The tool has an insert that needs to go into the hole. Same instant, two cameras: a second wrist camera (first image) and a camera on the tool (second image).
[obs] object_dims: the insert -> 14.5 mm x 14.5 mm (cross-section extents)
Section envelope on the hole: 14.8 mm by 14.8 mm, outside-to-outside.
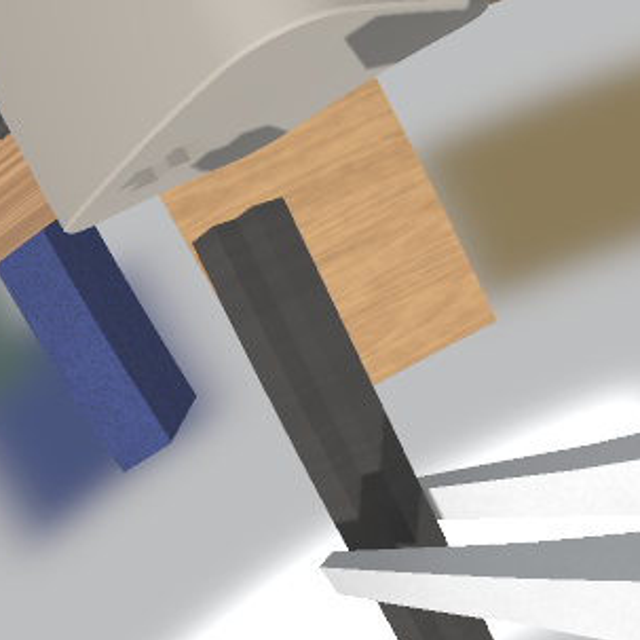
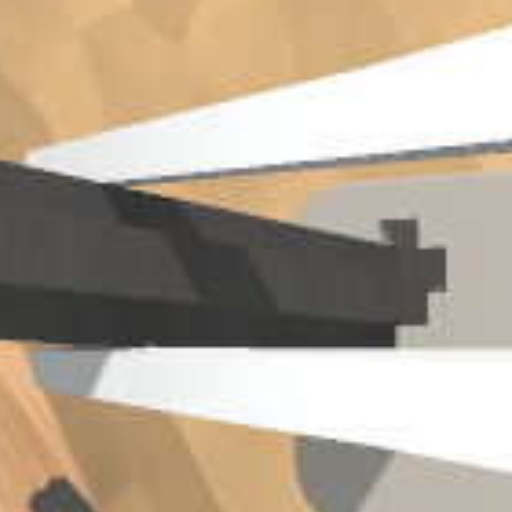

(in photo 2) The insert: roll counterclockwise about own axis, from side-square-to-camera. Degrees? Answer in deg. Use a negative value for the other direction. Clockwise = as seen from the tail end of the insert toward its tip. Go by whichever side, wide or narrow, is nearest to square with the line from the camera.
7
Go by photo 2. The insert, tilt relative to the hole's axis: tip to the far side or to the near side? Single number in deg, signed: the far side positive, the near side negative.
2
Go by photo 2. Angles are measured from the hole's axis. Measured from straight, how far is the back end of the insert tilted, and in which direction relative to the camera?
2°, toward the camera
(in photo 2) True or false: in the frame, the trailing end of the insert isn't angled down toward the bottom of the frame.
True
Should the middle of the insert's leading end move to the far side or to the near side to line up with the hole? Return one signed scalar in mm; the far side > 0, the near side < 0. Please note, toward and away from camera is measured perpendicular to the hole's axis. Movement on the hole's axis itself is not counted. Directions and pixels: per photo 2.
3.6
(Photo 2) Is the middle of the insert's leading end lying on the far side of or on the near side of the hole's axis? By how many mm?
3.6 mm to the near side
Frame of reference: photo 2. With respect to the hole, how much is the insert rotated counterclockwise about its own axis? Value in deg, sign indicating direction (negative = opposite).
0
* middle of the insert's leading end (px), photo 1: [239, 221]
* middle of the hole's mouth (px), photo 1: [165, 165]
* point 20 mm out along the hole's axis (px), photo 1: [229, 279]
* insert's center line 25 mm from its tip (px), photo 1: [311, 370]
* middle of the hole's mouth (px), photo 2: [400, 271]
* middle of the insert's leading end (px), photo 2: [377, 303]
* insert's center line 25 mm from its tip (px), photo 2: [273, 290]
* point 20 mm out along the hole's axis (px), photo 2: [324, 276]
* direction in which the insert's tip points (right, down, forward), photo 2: [0.62, 0.12, 0.77]
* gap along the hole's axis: 13.2 mm
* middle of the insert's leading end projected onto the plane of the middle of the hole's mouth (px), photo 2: [424, 298]
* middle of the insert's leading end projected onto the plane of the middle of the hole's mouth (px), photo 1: [197, 146]
